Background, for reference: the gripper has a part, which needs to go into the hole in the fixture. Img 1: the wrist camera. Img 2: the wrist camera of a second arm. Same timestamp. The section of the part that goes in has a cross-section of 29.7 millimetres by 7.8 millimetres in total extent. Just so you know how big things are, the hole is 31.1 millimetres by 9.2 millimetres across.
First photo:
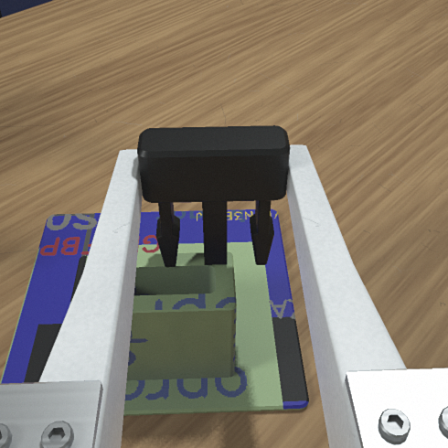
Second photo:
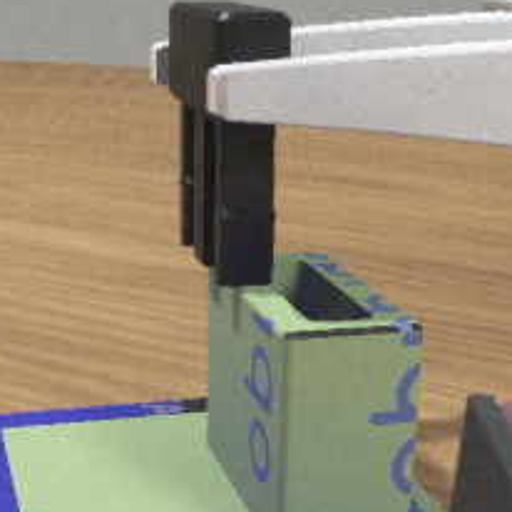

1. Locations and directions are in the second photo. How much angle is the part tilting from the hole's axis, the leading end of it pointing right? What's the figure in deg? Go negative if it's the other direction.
0
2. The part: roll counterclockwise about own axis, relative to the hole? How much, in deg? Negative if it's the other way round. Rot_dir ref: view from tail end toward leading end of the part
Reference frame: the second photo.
-1
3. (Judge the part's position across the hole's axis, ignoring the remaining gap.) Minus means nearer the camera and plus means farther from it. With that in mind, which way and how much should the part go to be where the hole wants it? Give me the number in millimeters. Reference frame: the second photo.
-12.8 mm
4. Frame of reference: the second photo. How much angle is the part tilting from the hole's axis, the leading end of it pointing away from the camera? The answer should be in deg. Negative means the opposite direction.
0
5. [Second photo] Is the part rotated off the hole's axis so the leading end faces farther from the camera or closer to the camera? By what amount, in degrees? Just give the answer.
0°
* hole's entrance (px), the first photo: (154, 280)
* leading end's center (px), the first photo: (215, 254)
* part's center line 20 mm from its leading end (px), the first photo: (214, 199)
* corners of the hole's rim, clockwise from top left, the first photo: (95, 268), (215, 265), (216, 293), (90, 296)
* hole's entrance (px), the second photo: (306, 288)
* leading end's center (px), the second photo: (223, 262)
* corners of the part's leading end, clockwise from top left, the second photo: (179, 242), (227, 240), (273, 284), (219, 287)
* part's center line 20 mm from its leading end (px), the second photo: (224, 131)
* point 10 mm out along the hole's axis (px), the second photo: (308, 219)
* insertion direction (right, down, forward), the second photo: [0.00, 0.93, 0.36]
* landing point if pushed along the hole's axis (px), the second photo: (223, 263)
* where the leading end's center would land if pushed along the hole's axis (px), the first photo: (215, 255)
